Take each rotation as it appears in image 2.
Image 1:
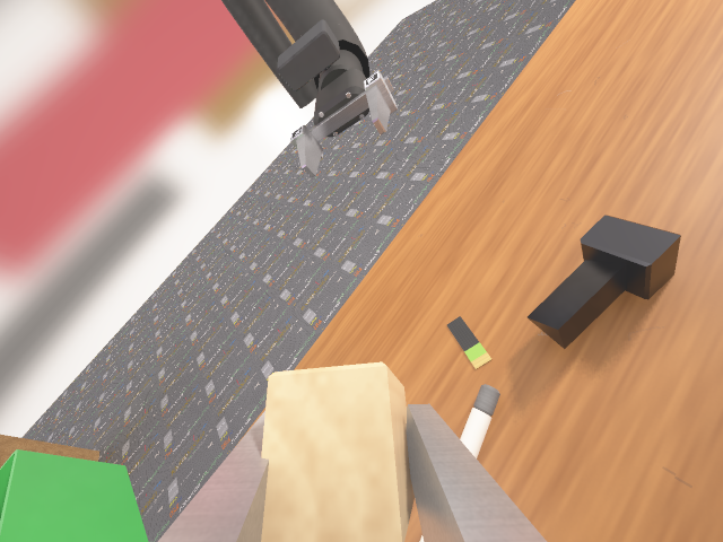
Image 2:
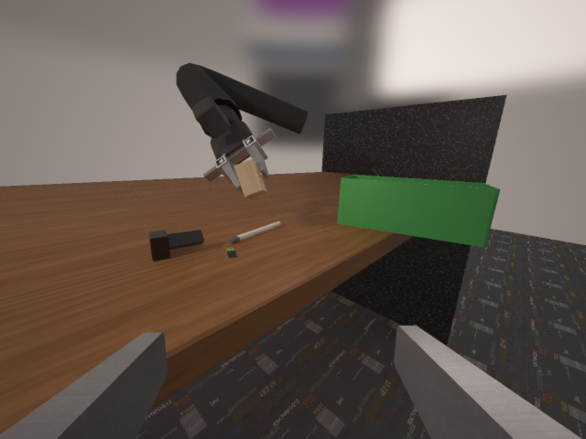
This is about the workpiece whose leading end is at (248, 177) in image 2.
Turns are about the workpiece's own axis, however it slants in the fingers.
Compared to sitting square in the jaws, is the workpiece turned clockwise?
Yes
